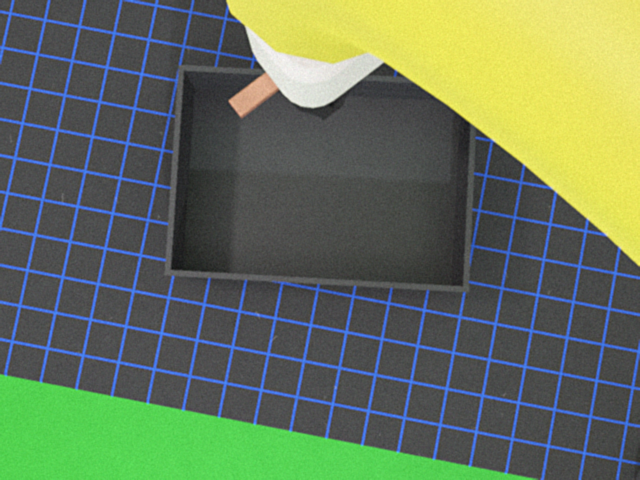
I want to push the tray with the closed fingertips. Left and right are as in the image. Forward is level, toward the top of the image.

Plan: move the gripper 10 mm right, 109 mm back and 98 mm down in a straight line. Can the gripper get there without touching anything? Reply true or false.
false
